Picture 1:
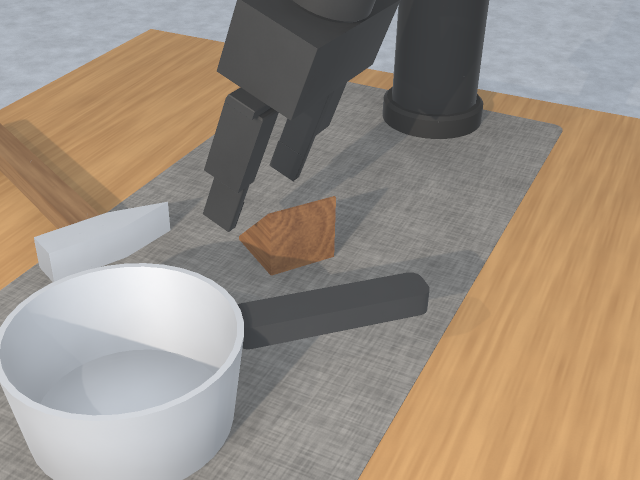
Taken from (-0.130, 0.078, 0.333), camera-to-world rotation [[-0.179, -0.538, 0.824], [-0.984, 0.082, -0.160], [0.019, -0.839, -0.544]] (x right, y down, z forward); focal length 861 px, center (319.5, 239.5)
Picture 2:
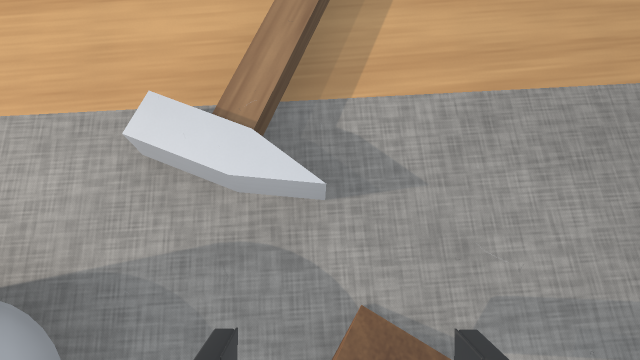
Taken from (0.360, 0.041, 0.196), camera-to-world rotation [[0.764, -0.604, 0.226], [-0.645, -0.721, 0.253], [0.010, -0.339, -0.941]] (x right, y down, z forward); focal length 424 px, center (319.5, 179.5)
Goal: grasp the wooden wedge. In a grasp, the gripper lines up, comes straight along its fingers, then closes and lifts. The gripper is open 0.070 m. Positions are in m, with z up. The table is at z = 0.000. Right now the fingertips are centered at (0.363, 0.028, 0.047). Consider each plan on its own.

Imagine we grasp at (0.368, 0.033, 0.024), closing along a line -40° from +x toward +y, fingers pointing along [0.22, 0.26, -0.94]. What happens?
It slips out as the fingers close.

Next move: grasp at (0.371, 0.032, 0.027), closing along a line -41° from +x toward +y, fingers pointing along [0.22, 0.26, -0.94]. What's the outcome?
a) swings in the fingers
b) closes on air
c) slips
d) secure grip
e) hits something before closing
c

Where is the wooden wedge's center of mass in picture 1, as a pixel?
(290, 233)
